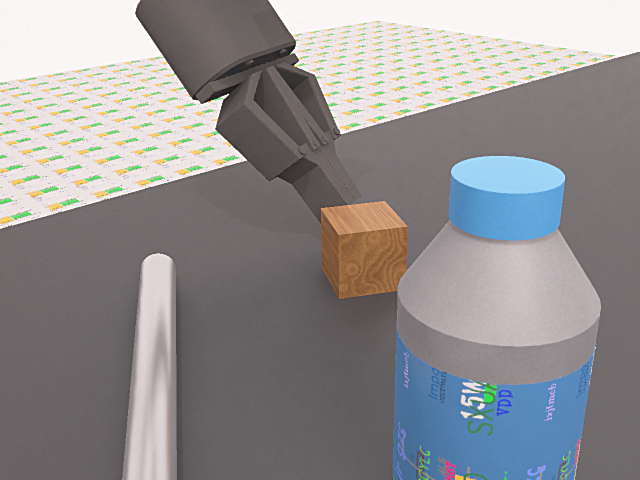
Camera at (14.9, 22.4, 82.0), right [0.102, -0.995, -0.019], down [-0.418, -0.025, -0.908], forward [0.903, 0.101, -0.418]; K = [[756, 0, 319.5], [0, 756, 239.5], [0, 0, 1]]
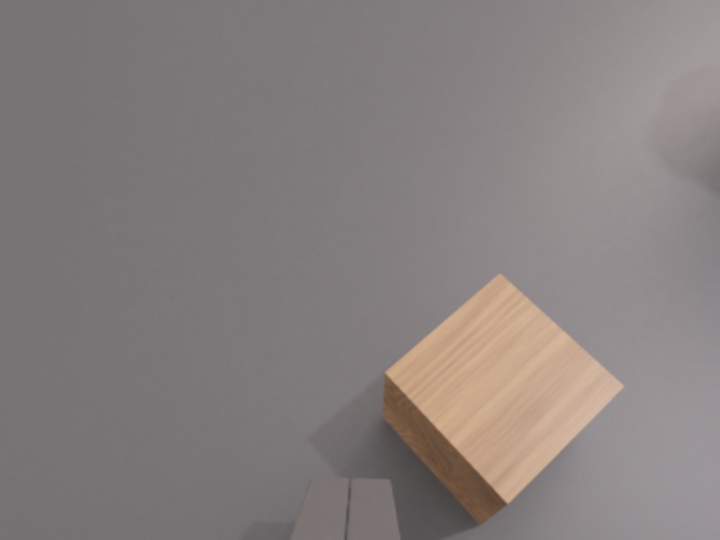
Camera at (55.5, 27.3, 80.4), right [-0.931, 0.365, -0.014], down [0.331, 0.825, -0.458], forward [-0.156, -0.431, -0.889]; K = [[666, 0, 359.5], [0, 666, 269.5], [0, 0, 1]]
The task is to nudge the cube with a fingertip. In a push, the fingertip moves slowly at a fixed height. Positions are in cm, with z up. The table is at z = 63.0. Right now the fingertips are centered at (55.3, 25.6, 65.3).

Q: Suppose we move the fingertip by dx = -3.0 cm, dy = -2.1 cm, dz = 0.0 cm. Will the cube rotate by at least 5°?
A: Yes
